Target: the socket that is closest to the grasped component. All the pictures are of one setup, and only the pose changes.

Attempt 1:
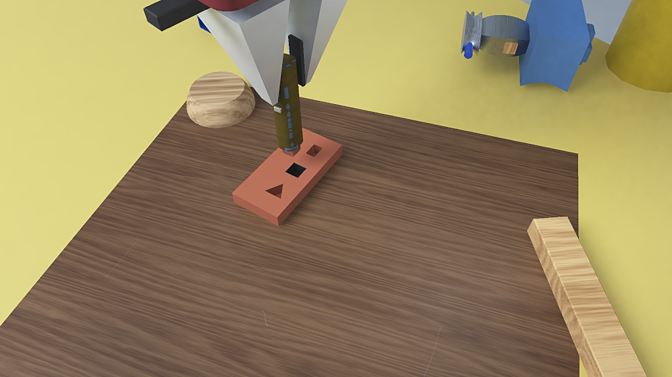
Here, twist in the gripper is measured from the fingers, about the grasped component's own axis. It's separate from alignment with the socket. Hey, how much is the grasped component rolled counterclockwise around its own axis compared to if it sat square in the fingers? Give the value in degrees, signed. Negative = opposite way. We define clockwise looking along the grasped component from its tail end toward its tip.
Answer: 13
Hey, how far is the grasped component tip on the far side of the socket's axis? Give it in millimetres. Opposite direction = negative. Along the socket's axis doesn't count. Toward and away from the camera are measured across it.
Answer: 5
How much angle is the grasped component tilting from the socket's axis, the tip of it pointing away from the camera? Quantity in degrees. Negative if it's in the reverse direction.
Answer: -3
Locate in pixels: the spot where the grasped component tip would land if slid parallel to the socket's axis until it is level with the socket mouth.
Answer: (293, 164)

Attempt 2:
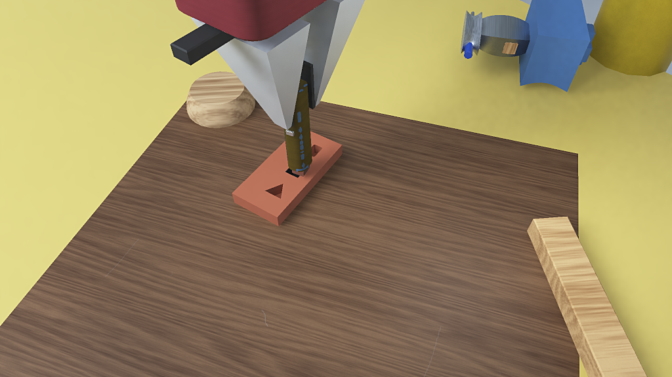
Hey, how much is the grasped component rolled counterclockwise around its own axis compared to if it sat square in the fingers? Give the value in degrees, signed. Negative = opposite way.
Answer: 12
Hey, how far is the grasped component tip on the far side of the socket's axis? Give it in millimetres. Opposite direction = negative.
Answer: -3
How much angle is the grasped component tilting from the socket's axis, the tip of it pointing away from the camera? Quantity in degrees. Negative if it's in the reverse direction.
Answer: -2
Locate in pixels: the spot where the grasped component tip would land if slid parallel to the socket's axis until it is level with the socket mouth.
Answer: (301, 173)
